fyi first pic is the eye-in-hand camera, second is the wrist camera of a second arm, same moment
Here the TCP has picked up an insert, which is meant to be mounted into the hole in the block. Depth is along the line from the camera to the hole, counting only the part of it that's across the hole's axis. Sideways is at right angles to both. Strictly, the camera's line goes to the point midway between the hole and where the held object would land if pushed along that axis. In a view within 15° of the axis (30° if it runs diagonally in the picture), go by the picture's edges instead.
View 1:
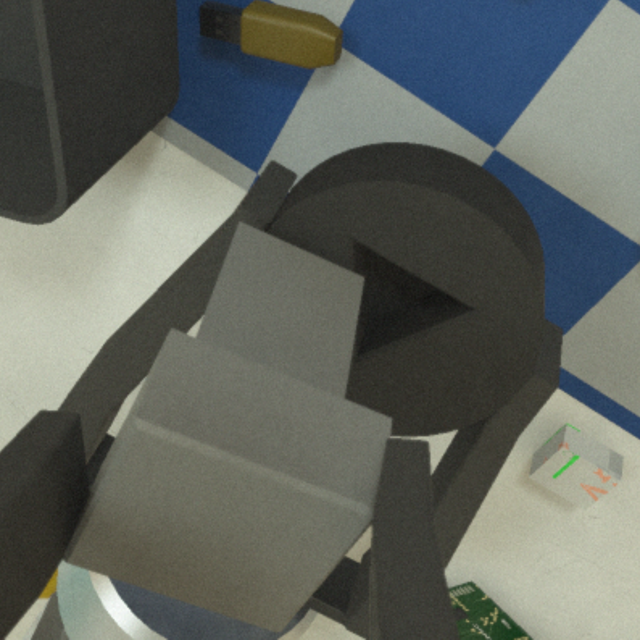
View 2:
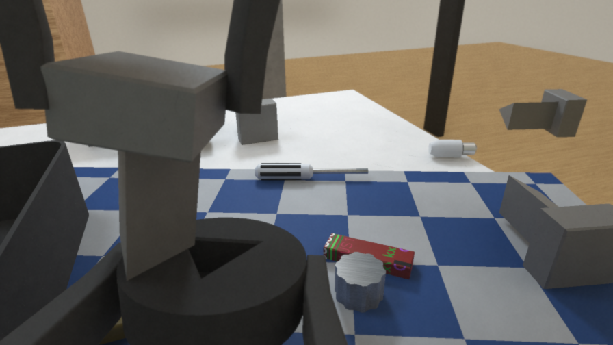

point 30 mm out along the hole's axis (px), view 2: (213, 177)
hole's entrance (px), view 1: (393, 305)

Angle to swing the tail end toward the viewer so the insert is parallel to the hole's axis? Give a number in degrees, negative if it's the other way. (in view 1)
5

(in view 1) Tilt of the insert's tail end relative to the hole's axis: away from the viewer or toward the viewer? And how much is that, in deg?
away, 5°
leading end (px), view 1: (287, 276)
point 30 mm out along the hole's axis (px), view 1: (370, 390)
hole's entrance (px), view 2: (215, 250)

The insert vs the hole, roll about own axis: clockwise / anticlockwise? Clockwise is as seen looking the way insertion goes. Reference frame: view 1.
anticlockwise

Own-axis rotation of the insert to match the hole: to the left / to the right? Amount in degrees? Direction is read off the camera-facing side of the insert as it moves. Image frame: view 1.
right, 2°

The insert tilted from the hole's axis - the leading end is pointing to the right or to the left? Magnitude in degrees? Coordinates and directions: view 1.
left, 6°

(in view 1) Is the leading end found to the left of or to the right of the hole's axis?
left

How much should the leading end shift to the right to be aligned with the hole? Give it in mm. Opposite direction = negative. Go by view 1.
24.3
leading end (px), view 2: (148, 251)
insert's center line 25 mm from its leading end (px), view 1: (265, 355)
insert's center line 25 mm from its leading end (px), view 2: (148, 191)
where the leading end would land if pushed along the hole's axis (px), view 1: (289, 273)
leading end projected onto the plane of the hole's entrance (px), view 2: (148, 254)
